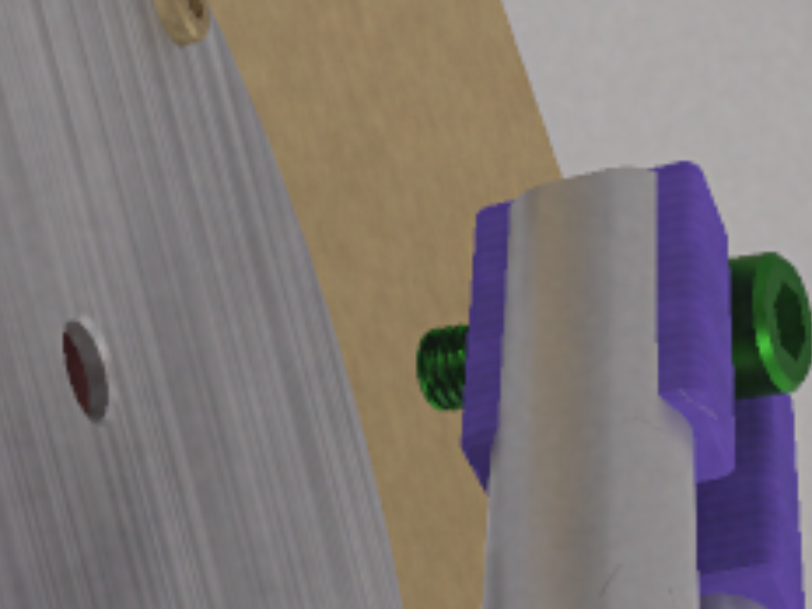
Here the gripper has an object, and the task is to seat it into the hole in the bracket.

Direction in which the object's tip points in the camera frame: [-0.90, 0.13, 0.42]
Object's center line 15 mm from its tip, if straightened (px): (643, 319)

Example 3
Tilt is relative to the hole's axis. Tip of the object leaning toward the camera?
No
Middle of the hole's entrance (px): (91, 369)
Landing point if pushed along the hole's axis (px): (228, 422)

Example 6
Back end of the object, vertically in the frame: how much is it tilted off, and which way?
5°, down

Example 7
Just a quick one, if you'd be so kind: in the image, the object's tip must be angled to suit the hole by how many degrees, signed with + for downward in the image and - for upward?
+5°
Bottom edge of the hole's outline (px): (104, 420)
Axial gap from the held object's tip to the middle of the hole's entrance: 16 mm
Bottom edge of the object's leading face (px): (443, 411)
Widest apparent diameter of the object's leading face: 83 px
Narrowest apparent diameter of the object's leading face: 41 px

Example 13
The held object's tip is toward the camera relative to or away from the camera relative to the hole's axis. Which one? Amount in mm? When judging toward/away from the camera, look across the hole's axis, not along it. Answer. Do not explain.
Away, 21 mm

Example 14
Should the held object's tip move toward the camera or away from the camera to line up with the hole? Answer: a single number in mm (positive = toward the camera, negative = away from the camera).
21
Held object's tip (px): (436, 370)
